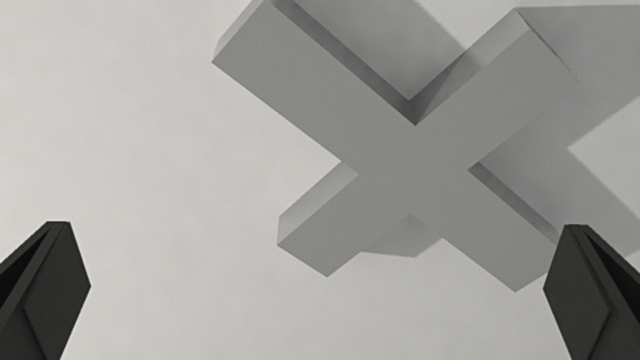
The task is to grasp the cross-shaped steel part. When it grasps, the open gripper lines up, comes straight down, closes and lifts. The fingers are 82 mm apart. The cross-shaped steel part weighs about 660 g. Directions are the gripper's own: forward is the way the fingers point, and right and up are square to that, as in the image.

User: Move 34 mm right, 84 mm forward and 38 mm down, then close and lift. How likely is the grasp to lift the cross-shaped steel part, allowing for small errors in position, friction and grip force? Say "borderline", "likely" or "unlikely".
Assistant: likely

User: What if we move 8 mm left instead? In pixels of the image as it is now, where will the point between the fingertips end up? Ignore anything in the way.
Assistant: (268, 256)
